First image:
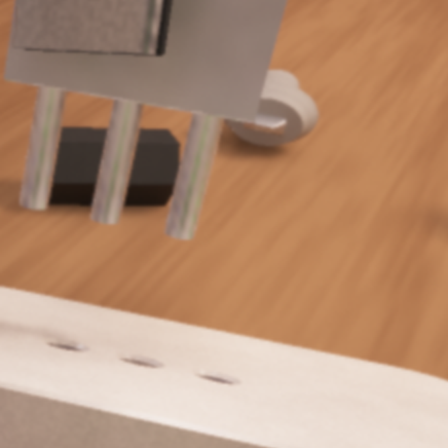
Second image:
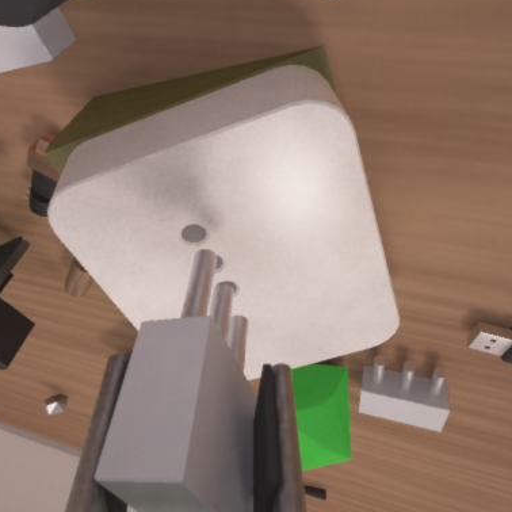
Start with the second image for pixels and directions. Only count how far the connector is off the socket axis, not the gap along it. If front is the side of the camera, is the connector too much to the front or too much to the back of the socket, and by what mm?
Too much to the front, 12.1 mm.

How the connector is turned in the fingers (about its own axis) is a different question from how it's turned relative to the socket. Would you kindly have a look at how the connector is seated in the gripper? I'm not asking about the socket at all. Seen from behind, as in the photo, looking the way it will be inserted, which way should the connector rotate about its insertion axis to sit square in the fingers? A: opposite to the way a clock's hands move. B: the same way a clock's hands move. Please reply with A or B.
B

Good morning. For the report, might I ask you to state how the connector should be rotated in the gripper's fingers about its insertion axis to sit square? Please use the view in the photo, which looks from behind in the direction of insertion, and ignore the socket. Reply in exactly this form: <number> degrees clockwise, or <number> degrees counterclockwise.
21 degrees clockwise

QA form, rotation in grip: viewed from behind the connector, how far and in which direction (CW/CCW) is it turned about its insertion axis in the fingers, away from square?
21° CCW

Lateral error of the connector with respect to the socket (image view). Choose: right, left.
Right

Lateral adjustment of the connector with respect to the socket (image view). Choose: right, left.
Left

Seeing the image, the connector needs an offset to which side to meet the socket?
The left

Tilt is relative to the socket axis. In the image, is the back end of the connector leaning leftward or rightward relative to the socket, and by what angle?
Leftward, 10°

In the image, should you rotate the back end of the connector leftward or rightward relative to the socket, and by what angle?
Rightward, 10°

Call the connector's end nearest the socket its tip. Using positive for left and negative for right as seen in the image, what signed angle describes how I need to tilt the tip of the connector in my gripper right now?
10°

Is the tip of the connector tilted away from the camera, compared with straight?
No

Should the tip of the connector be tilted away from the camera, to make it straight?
Yes

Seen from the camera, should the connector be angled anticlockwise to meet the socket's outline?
Yes

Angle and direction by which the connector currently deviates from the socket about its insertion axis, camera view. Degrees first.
3° clockwise
